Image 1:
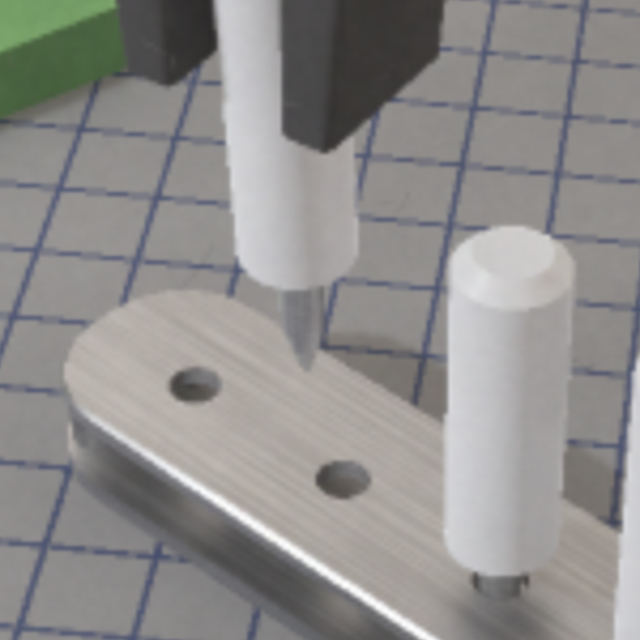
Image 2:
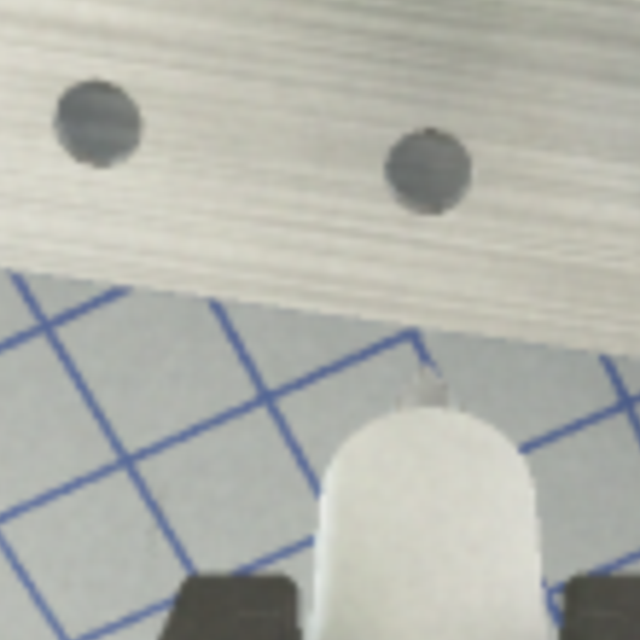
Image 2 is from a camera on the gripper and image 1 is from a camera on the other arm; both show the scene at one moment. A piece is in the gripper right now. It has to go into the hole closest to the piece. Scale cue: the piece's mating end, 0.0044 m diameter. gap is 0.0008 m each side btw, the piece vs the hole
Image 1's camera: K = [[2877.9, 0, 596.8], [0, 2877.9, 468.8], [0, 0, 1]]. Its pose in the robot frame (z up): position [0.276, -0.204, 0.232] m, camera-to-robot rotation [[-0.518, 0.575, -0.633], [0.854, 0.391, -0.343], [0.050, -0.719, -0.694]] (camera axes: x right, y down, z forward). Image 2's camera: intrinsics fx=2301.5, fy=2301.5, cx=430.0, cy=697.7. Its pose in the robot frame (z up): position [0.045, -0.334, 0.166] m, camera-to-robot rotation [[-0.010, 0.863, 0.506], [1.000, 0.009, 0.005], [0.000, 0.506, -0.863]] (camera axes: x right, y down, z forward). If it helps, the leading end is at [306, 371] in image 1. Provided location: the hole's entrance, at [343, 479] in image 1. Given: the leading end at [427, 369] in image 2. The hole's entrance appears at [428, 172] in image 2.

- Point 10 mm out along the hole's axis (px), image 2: [428, 220]

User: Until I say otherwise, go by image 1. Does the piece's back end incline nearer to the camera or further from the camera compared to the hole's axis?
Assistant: Nearer

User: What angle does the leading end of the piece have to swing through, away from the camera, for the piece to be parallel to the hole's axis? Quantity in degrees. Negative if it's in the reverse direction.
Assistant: -3
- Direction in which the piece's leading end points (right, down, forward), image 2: [0.00, -0.56, 0.83]

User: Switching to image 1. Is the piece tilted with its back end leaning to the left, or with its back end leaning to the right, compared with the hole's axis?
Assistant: Left
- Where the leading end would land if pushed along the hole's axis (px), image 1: [310, 511]
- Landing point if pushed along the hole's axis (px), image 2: [427, 257]

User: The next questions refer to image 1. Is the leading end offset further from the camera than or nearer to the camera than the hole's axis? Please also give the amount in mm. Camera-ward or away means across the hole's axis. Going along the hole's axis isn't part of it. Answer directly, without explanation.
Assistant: 4.8 mm nearer

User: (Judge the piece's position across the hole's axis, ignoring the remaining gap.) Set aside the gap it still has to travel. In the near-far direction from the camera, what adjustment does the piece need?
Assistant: Move it farther from the camera.
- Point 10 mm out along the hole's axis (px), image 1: [342, 411]
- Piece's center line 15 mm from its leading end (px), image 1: [299, 263]
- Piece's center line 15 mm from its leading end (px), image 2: [427, 486]
